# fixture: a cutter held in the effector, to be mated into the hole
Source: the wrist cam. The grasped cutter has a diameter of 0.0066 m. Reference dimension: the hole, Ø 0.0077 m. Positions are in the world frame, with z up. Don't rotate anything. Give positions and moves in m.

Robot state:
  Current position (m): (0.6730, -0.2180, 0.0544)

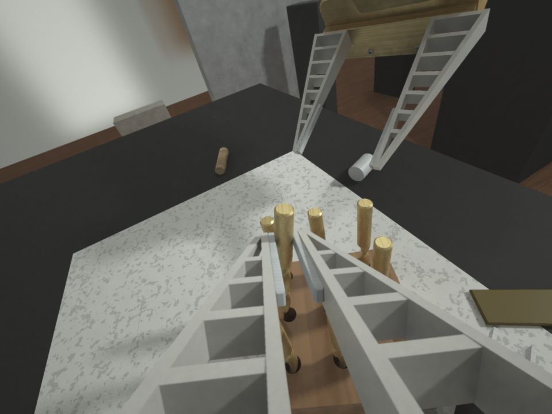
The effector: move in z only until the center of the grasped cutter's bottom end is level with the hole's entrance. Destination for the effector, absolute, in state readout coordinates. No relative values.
(0.6730, -0.2180, 0.0445)
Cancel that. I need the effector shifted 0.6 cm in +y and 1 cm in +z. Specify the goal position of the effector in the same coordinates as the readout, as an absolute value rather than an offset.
(0.6730, -0.2120, 0.0644)
